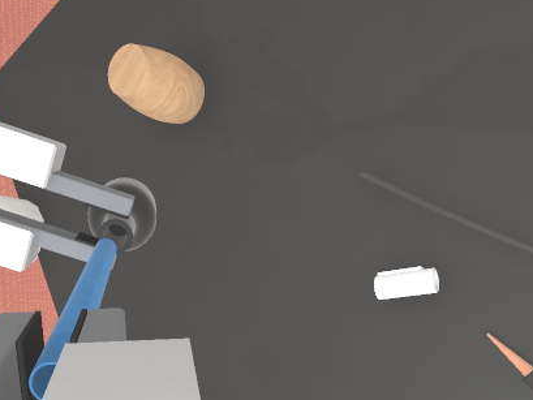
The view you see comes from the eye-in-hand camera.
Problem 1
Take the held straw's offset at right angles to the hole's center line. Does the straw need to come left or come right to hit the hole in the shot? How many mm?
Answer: Right, 3.0 mm
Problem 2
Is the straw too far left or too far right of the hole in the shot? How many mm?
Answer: Left, 3.0 mm
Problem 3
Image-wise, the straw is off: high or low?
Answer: Low
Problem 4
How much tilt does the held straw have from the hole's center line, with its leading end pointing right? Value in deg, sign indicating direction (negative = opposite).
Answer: 0
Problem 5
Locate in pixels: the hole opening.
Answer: [115, 236]
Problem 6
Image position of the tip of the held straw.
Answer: [106, 248]
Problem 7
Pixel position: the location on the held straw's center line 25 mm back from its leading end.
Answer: [100, 262]
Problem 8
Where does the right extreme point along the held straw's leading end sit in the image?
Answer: [116, 248]
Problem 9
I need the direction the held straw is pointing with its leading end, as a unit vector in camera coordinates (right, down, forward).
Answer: [-0.04, -0.28, 0.96]
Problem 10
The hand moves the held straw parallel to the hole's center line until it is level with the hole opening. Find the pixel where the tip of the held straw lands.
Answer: [108, 243]
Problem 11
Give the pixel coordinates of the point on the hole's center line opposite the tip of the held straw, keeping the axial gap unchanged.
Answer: [113, 241]
